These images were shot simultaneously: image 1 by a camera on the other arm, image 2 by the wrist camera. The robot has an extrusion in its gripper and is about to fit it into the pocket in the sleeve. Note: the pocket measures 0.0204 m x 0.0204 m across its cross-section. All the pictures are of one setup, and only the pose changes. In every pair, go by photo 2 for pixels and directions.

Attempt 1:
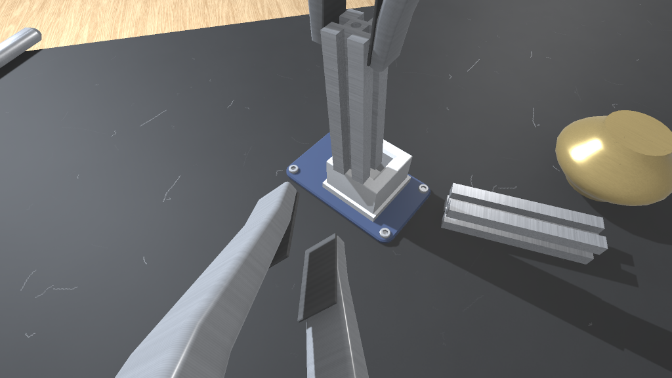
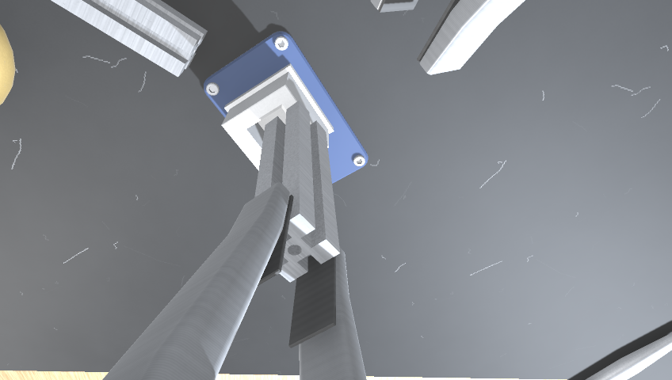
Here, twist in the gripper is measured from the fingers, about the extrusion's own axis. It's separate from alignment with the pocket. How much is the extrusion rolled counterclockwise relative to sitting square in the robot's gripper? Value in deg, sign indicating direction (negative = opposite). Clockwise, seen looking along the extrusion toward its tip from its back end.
0.0

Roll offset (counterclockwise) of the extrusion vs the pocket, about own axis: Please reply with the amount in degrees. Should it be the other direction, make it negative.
+4.6

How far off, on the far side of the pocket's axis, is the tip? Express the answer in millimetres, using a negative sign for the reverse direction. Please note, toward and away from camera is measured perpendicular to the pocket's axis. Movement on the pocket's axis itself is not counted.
-7.5

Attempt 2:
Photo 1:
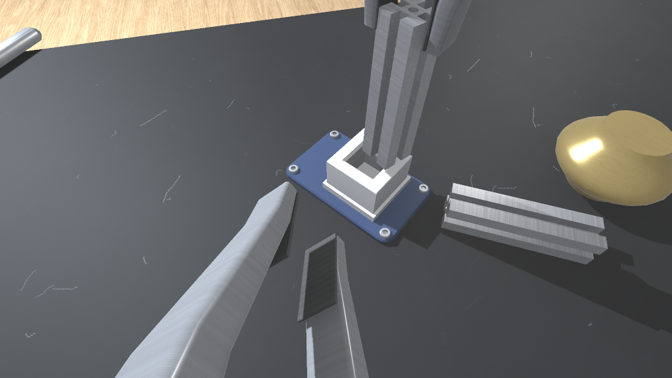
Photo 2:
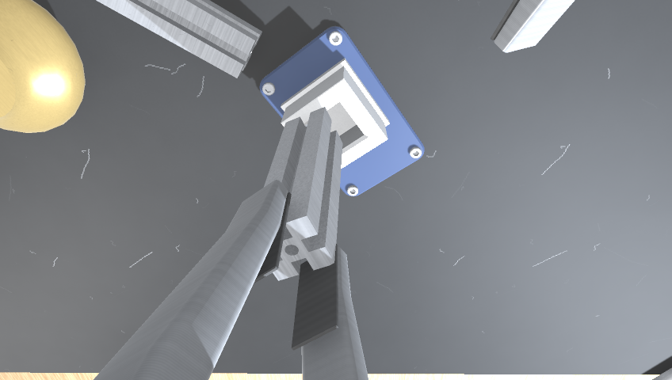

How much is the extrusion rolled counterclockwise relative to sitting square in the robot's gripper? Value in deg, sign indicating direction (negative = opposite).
-12.3

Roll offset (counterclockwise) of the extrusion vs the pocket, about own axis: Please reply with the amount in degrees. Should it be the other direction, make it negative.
-12.2

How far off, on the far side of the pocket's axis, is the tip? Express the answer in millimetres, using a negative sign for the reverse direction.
0.0

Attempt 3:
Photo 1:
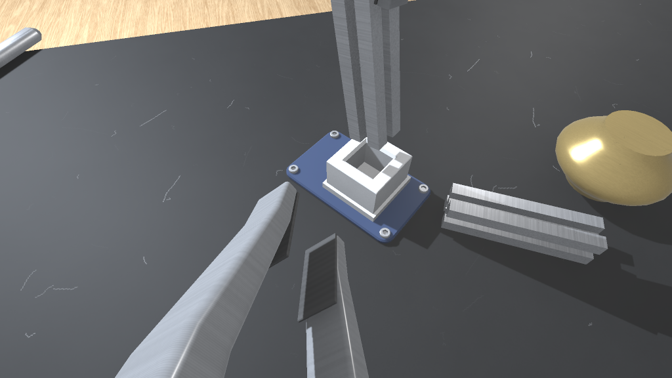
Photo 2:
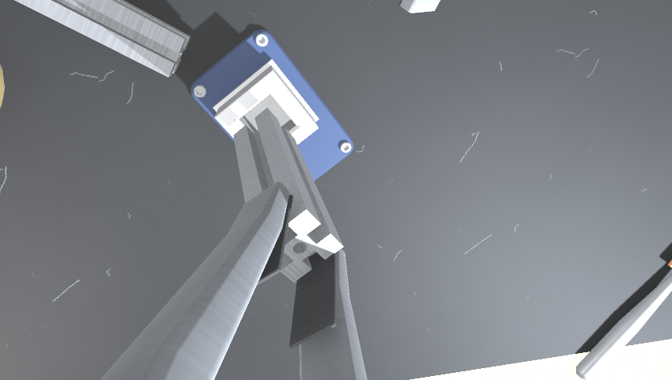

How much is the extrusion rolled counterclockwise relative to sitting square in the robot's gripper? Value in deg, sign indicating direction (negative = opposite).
0.0

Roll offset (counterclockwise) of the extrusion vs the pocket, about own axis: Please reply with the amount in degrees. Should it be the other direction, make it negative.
0.0

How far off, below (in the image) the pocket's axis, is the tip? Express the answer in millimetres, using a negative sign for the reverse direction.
+1.8

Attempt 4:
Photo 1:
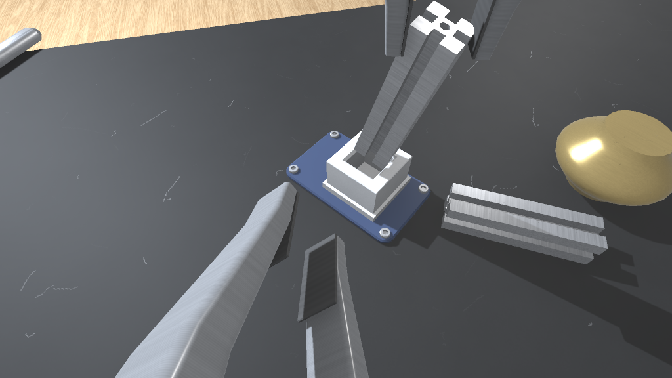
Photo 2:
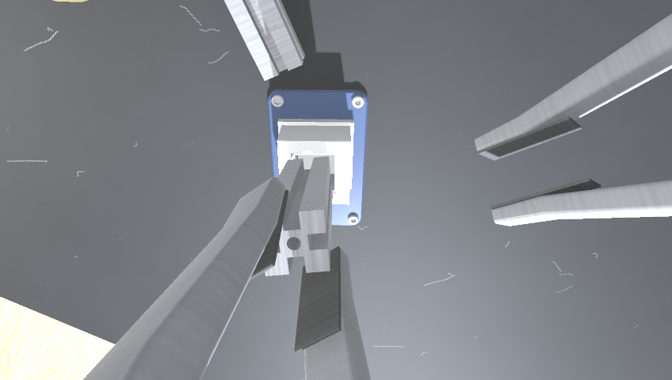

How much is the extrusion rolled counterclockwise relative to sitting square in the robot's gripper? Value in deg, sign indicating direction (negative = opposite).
-31.7

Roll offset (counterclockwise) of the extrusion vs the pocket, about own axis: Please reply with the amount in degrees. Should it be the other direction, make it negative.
+6.0

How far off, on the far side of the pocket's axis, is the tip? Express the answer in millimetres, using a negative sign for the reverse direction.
-3.0

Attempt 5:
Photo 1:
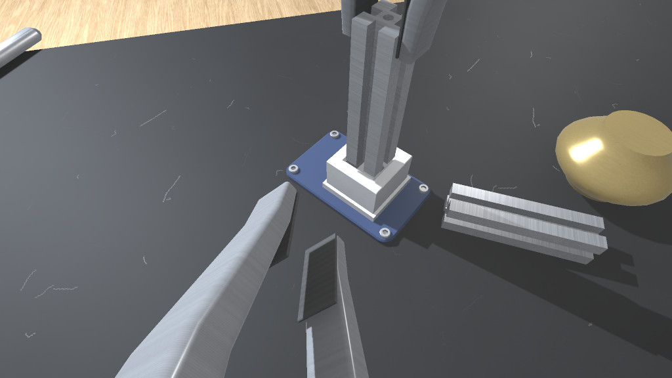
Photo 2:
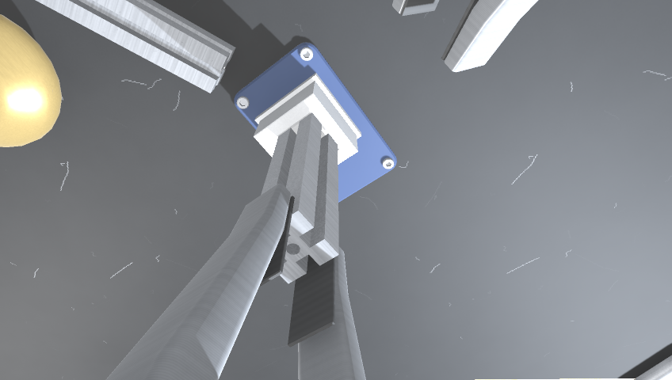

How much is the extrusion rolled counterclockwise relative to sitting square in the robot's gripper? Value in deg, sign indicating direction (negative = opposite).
0.0

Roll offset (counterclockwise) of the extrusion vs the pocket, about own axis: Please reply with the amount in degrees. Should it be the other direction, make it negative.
0.0

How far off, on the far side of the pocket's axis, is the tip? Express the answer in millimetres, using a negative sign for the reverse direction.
-4.9
